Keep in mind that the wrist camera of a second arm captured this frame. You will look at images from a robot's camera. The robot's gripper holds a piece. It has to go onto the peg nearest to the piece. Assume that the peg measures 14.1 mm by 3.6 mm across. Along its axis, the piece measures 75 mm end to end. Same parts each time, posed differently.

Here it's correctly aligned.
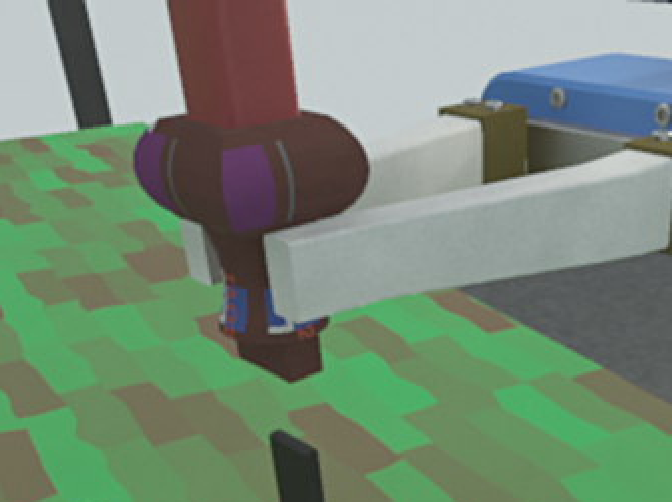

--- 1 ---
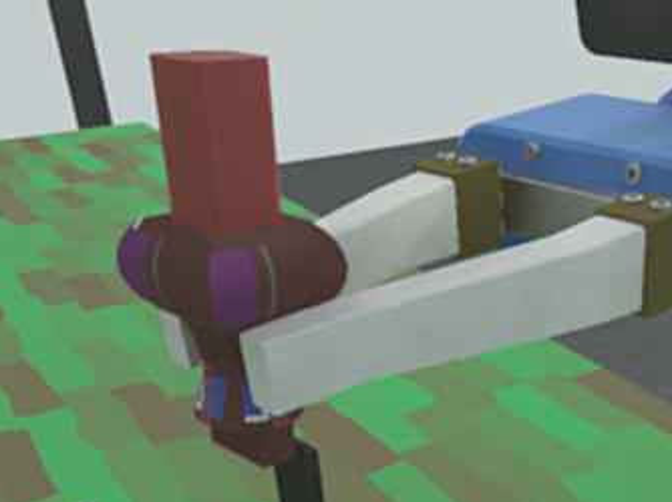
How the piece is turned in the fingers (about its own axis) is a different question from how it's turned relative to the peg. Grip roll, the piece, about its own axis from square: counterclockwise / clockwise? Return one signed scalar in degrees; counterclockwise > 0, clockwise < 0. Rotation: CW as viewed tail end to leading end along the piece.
3

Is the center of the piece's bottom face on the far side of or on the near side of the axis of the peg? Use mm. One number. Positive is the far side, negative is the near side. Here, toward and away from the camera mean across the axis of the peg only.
-3.8
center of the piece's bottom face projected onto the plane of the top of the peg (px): (254, 451)

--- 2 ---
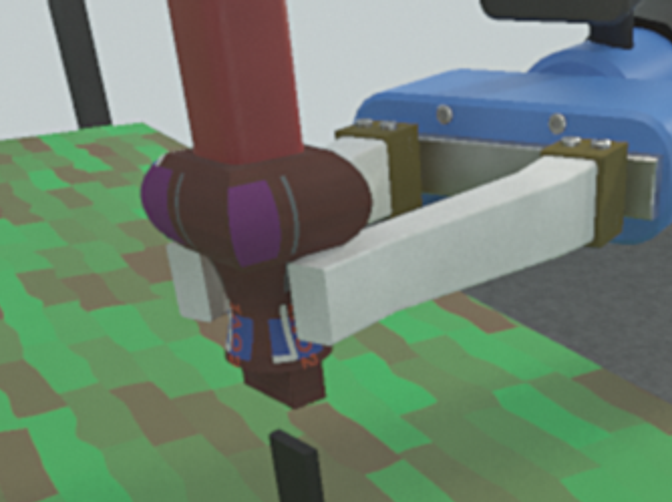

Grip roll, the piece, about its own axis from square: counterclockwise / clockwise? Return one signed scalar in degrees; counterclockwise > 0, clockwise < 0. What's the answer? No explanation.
-19

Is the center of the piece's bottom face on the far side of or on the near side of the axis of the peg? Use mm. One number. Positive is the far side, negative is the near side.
0.0
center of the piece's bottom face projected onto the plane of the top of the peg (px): (292, 438)

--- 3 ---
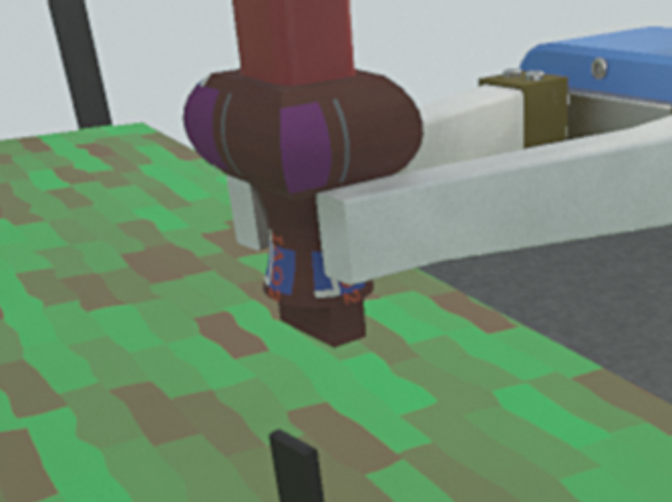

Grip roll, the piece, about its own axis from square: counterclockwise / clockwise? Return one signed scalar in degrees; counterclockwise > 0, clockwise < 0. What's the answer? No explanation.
0

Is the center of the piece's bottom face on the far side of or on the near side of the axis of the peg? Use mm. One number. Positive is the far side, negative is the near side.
1.0
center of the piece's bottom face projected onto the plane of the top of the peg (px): (335, 431)

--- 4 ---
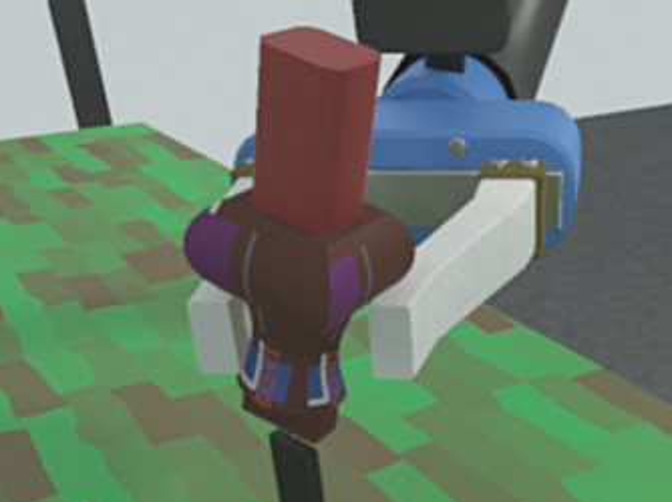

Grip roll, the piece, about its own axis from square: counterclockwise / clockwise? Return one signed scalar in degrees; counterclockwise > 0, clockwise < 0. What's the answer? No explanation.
-20

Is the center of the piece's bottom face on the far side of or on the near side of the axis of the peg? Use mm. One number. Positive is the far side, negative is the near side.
0.0
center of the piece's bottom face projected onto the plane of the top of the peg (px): (291, 438)

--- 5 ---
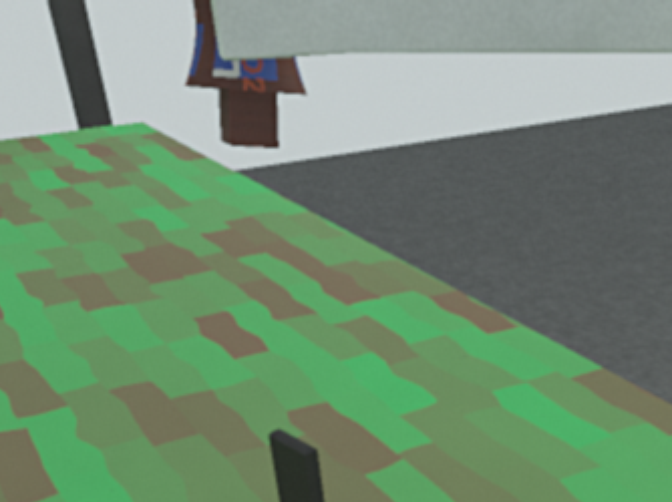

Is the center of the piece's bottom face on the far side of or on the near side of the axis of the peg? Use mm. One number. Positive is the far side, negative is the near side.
5.2
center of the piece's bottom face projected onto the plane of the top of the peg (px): (291, 428)
